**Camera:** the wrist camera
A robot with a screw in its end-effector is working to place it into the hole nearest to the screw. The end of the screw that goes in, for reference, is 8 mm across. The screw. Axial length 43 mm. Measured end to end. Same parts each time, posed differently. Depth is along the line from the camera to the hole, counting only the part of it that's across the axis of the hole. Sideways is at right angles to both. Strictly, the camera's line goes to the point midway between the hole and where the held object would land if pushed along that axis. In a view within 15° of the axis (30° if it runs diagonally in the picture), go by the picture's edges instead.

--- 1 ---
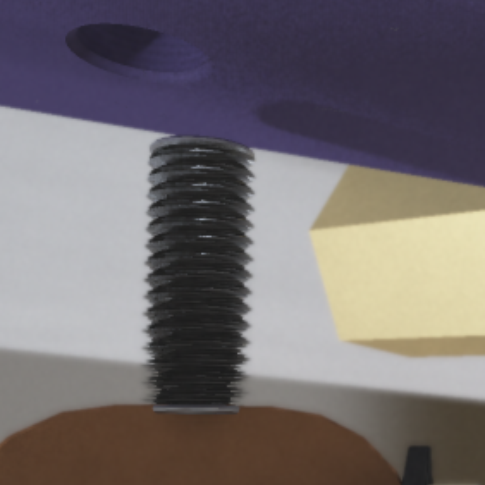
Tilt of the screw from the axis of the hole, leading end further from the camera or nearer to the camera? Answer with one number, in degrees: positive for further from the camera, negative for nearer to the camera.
-2
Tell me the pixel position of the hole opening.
(141, 55)
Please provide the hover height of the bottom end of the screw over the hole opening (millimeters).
4.6 mm

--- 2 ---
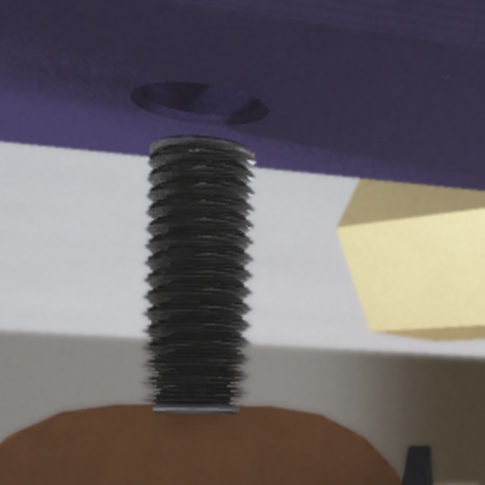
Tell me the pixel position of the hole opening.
(201, 104)
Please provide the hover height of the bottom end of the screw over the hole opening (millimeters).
3.0 mm

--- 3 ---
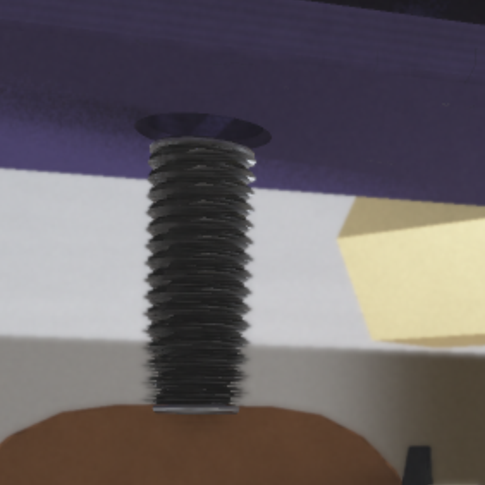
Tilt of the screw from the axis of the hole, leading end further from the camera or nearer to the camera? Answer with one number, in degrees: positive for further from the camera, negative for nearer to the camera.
0
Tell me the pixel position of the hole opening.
(204, 132)
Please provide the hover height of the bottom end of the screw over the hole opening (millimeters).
1.2 mm

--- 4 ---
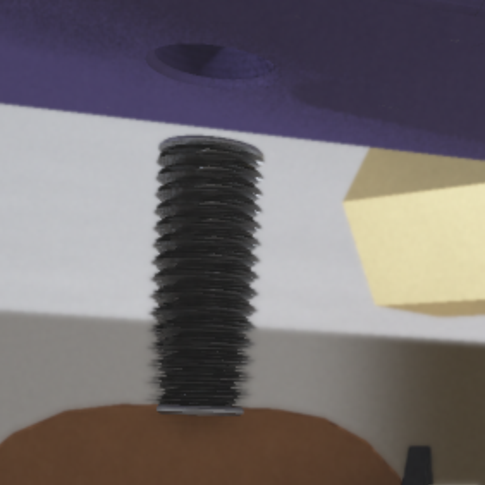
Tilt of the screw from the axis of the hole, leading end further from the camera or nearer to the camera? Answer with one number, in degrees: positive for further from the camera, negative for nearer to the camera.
0
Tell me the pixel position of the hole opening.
(214, 68)
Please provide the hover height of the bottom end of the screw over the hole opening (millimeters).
6.3 mm

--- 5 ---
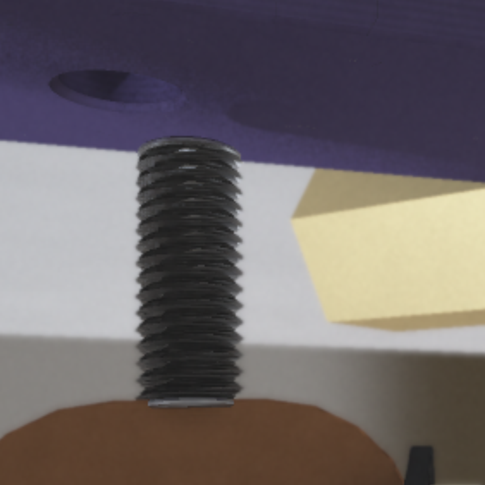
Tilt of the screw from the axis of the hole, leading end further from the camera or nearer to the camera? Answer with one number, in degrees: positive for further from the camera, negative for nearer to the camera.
4
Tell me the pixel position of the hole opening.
(120, 93)
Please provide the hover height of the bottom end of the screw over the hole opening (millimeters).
4.0 mm

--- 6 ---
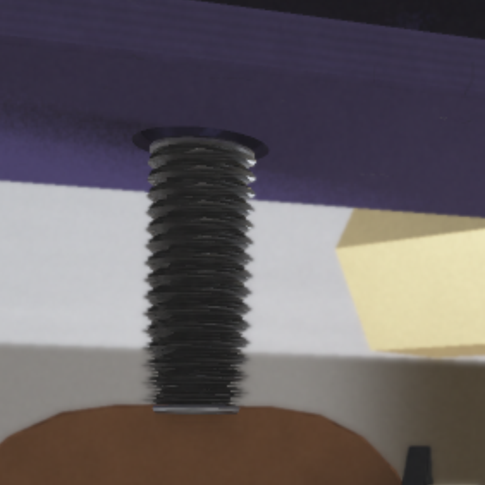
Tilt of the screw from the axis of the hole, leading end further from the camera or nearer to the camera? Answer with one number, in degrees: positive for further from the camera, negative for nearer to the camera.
0
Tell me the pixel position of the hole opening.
(201, 145)
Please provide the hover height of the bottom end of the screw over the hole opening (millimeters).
0.2 mm

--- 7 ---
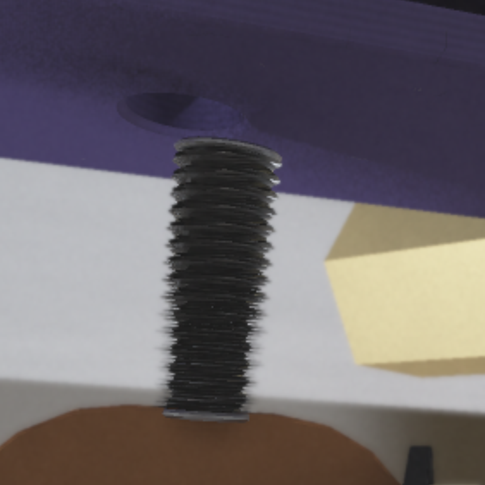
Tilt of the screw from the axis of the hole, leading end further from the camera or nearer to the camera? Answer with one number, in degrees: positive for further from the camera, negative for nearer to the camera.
-7
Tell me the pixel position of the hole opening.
(184, 117)
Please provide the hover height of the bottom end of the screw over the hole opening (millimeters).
3.3 mm
